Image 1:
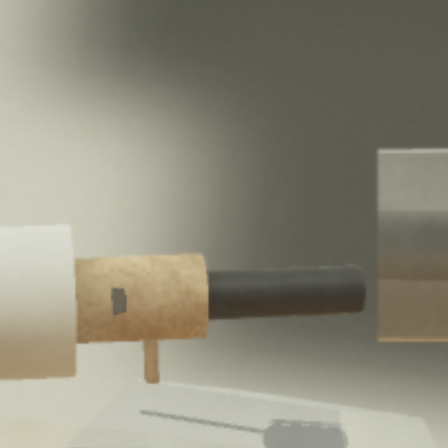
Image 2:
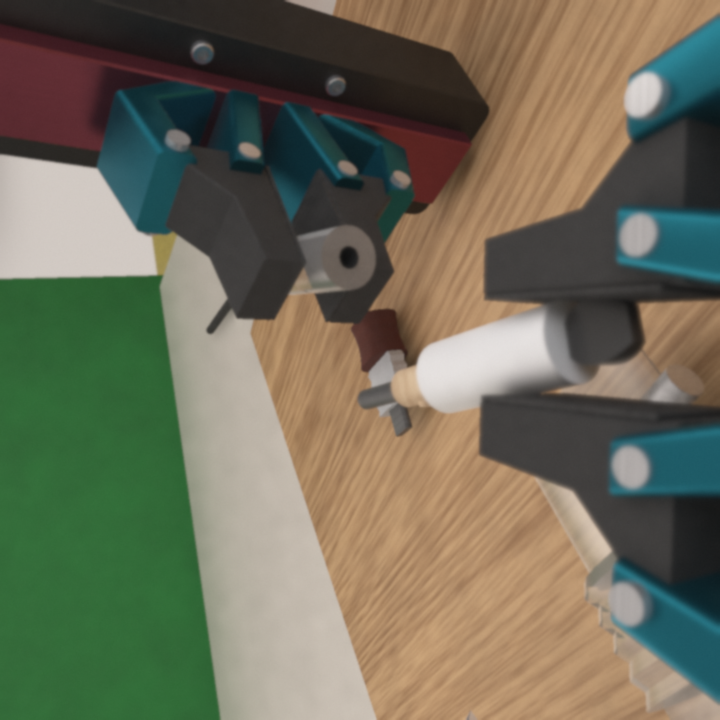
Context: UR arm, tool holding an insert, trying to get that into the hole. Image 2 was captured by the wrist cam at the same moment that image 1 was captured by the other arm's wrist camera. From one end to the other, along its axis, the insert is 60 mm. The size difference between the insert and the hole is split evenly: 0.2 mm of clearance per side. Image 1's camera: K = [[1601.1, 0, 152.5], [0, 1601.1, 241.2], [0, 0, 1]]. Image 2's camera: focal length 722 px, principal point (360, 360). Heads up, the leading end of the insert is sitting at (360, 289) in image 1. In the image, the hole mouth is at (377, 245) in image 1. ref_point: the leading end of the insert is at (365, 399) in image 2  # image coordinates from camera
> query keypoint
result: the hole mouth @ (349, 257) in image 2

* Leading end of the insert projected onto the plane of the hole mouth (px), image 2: (361, 399)
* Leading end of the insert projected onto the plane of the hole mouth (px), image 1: (377, 289)

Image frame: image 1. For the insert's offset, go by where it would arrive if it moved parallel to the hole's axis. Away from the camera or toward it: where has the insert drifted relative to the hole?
Away from it

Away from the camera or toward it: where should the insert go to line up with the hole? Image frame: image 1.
Toward it

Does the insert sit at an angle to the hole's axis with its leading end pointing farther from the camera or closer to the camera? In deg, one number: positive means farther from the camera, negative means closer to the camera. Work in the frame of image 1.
+14

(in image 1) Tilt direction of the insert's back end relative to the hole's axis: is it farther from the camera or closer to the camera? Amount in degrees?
14° closer

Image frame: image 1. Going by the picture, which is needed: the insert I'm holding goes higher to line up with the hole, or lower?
higher

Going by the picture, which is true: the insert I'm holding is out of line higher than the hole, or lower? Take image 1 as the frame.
lower
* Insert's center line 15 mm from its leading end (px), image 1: (176, 296)
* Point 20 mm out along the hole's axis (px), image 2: (411, 247)
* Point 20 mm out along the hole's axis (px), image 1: (71, 245)
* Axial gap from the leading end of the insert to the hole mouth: 1 mm

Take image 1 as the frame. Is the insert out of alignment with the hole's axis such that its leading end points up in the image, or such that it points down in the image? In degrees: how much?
2° up

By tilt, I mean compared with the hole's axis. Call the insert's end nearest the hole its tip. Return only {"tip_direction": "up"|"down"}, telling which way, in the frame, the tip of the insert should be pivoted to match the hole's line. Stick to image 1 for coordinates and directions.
{"tip_direction": "down"}

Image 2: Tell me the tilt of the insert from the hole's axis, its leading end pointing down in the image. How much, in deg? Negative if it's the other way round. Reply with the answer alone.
+14

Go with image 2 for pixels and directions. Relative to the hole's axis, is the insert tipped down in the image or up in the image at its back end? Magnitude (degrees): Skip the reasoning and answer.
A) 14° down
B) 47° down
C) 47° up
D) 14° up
D
